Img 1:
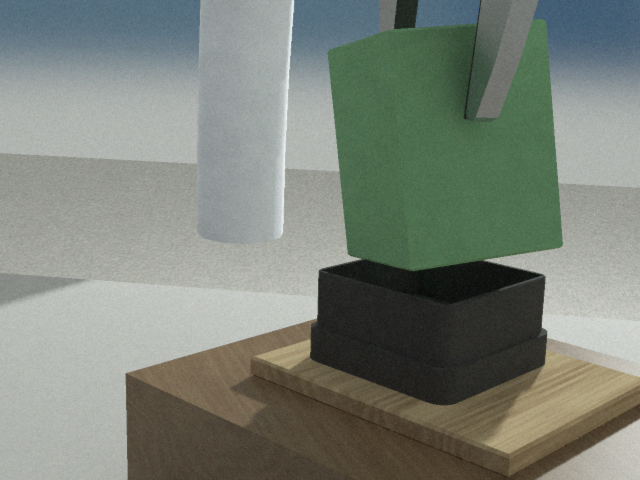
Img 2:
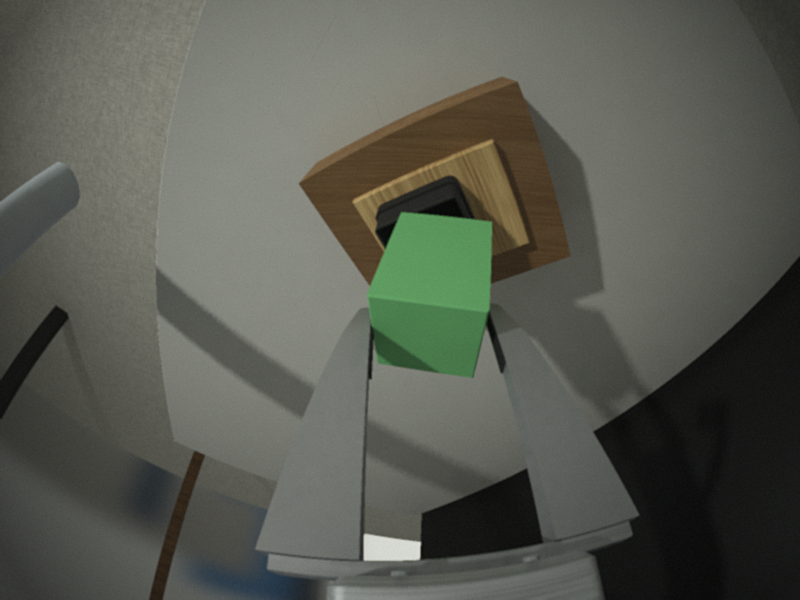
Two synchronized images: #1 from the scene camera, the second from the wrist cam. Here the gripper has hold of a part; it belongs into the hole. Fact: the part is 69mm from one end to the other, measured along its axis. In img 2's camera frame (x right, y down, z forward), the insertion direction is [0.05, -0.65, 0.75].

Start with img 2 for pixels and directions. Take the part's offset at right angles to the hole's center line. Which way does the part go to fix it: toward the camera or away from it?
Away from the camera, 2.0 mm.
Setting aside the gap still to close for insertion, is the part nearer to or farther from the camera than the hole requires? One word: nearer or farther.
nearer
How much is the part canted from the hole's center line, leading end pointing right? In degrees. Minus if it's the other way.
9
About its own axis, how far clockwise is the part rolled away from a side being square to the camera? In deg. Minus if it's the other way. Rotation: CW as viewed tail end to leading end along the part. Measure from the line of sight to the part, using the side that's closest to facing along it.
-6
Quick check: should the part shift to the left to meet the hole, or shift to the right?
It should shift to the left.
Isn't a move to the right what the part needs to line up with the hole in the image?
No
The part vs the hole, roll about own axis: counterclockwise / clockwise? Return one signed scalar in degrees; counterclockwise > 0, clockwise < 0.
-26
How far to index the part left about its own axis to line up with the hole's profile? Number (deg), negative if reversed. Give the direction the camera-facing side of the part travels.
26
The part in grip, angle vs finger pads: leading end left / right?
right
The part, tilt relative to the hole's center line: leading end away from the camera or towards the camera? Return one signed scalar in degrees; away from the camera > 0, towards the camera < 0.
-4
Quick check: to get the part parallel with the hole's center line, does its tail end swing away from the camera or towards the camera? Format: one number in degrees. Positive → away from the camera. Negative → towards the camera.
-4
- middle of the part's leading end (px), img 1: (450, 252)
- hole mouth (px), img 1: (432, 272)
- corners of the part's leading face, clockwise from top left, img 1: (350, 256), (481, 237), (559, 248), (412, 271)
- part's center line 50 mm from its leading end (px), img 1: (436, 94)
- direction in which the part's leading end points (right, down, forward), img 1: [0.10, 0.99, 0.11]
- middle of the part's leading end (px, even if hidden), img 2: (444, 252)
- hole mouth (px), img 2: (432, 247)
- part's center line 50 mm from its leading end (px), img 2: (431, 312)
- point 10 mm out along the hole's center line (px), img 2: (432, 256)
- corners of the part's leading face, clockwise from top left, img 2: (402, 212), (490, 222), (480, 287), (405, 277)
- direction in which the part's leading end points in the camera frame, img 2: [0.20, -0.70, 0.68]
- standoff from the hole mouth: 8.3 mm
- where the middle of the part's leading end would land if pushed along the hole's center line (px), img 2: (443, 244)
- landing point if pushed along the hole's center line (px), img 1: (448, 277)
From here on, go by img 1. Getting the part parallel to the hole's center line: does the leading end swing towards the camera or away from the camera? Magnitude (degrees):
away, 6 deg
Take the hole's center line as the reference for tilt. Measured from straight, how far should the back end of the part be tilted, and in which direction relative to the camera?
6°, toward the camera
